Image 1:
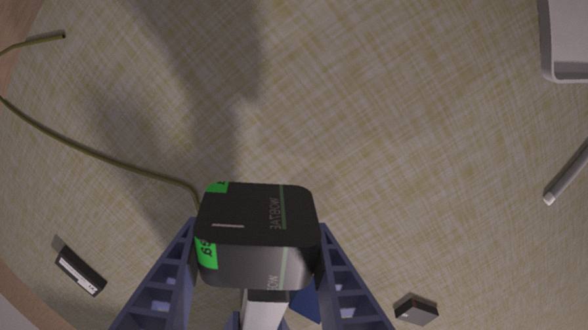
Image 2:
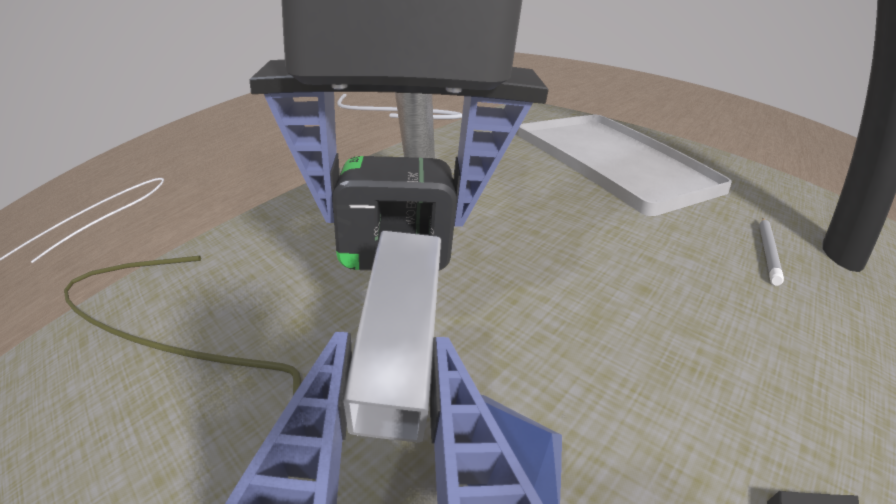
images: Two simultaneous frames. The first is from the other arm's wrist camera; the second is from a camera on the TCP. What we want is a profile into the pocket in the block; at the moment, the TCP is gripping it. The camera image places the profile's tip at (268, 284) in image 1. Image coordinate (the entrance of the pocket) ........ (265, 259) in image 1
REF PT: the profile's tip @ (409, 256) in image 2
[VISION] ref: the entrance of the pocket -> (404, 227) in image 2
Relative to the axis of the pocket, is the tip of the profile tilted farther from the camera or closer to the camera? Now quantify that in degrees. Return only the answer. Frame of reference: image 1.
7° closer

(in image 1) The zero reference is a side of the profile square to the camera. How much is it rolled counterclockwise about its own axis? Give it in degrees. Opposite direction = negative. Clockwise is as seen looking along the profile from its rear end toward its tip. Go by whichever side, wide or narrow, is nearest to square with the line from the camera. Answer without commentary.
-15

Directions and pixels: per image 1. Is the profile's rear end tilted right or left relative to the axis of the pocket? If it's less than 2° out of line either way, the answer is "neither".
left

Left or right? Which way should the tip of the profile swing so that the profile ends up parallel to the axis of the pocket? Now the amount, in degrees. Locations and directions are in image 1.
6° left
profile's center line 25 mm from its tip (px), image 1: (261, 306)
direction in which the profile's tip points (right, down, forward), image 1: [0.19, -0.80, -0.57]
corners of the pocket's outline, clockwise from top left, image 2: (377, 202), (432, 204), (429, 250), (377, 249)
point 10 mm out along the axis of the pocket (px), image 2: (403, 241)
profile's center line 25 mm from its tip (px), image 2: (400, 311)
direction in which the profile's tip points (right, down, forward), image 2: [0.05, -0.68, 0.74]
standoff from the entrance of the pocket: 18.8 mm
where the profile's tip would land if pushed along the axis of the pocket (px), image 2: (409, 228)
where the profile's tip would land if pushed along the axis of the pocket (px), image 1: (270, 258)
